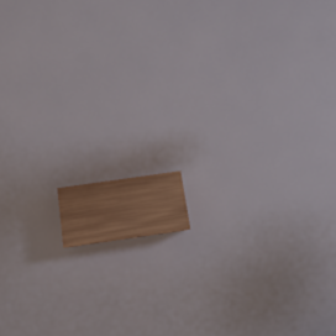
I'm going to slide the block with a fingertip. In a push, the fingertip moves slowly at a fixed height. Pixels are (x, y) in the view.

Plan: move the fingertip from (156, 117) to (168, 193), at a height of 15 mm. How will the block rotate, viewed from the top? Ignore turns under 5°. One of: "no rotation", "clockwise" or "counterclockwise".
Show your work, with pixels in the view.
In the view, it goes mostly down.
The center of mass is at (123, 209).
The push's line passes right of the center of mass.
Pushing down, right of the center of mass, turns it clockwise.
Answer: clockwise
